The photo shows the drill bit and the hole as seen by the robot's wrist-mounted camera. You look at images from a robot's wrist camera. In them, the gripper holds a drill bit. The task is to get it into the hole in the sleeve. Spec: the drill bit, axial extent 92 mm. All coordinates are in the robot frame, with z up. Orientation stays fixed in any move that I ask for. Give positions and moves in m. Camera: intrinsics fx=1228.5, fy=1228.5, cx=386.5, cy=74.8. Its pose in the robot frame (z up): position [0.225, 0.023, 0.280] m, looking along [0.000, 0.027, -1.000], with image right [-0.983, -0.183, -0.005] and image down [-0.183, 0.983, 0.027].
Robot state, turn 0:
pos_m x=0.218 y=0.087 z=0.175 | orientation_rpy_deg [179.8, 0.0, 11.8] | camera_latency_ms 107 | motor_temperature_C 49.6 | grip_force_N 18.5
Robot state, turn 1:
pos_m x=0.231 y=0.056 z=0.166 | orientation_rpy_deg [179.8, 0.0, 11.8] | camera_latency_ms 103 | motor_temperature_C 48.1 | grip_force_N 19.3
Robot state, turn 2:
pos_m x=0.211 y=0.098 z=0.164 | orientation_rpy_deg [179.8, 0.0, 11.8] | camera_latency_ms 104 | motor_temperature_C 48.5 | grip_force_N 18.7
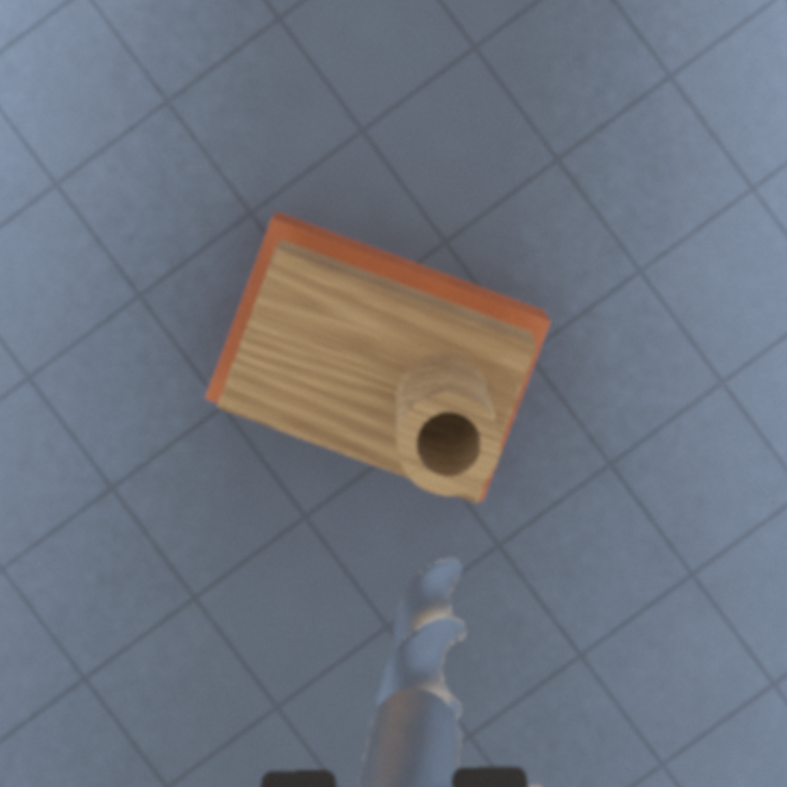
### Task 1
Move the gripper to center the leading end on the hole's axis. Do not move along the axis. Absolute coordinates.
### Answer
x=0.209 y=0.089 z=0.164
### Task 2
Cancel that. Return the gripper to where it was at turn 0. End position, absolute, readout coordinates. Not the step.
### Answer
x=0.218 y=0.087 z=0.175
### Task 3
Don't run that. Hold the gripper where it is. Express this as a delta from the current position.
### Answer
x=0.000 y=0.000 z=0.000
